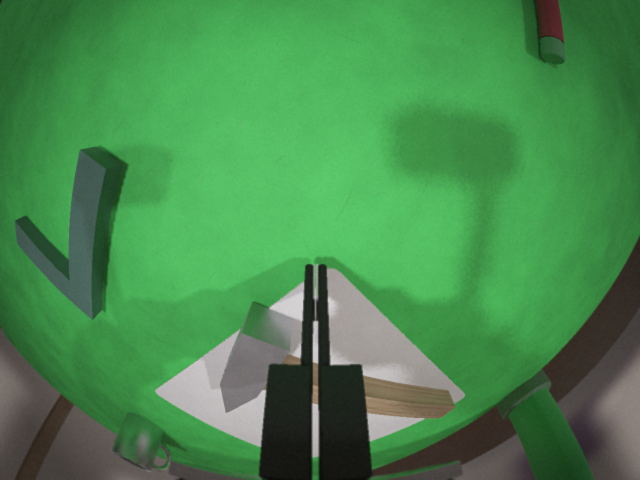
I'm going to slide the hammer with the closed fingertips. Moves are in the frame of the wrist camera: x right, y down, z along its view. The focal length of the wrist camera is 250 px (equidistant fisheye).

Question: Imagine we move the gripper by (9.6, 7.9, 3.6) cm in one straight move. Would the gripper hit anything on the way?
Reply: No

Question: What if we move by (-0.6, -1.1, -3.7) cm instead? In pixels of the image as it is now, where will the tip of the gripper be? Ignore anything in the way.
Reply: (299, 262)
